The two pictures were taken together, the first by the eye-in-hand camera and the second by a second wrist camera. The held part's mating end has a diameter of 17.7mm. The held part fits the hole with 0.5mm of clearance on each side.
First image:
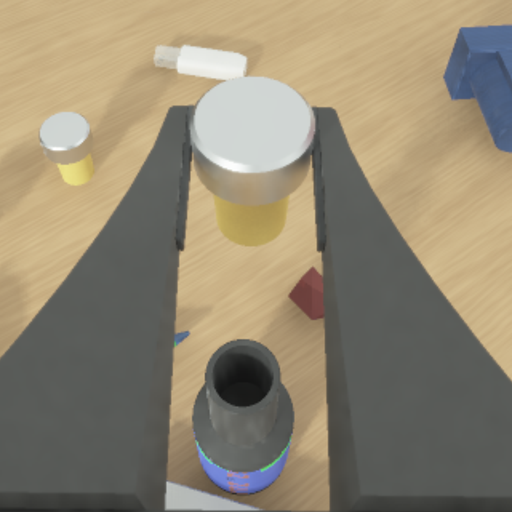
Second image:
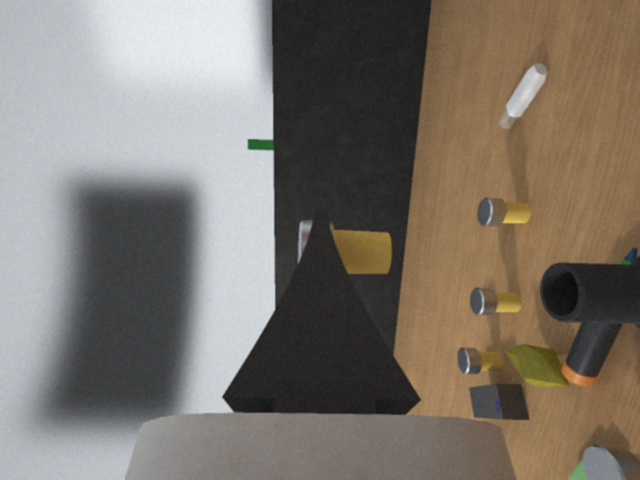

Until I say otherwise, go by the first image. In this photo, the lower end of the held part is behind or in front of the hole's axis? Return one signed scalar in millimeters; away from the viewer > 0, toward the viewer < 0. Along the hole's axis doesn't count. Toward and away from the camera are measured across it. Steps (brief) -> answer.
The first image: tip at [251, 215], hole at [242, 375]
The second image: tip at [386, 252], hole at [559, 292]
Let g be the gap along the axis, d the offset away from the first image's camera, and s the offset to the right in the first image
s ≈ 2.1 mm
In the first image it looks 35.9 mm out along the axis: 0.32 g + 0.95 d - 0.02 s = 35.9
In the second image it looks 57.0 mm out along the axis: 0.8 g + 0.32 d - 0.51 s = 57.0
Solving: g = 66.4 mm, d = 15.5 mm
Final answer: 15.5

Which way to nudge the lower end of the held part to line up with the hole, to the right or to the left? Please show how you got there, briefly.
Tip at [251, 215], hole at [242, 375]
Gap along the axis ≈ 66.4 mm
Pushed straight in, it lands at [249, 326]
Its miss has a component of 6.9 px to the right
Scale that way ≈ 3.22 px/mm
Offset = 6.9 / 3.22 = 2.1 mm
Final answer: left
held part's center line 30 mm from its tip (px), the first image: [252, 137]
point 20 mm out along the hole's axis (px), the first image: [242, 351]
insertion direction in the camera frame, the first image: [-0.01, 0.62, 0.79]
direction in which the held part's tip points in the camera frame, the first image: [-0.01, 0.62, 0.79]
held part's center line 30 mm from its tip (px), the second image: [314, 251]
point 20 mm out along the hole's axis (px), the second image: [508, 290]
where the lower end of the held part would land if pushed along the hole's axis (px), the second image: [546, 257]

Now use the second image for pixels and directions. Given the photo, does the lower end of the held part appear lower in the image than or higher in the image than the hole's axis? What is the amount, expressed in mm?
higher, 13.8 mm
